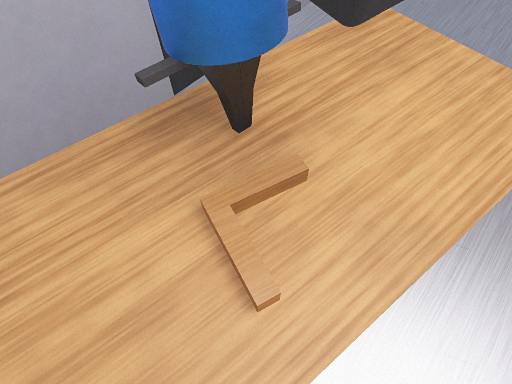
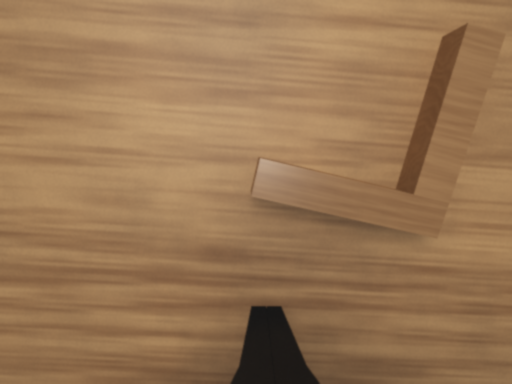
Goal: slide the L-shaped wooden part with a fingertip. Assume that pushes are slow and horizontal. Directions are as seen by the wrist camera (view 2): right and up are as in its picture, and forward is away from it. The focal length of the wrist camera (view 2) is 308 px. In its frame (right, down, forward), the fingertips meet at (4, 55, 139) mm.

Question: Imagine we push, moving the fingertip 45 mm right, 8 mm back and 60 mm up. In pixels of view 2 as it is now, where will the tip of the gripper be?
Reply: (372, 178)

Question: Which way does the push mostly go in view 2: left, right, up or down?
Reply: up

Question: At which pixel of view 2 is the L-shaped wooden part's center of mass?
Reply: (390, 161)

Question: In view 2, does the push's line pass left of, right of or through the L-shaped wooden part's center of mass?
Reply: Through it

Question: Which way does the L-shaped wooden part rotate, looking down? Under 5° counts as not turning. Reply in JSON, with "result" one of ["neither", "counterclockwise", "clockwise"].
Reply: {"result": "neither"}
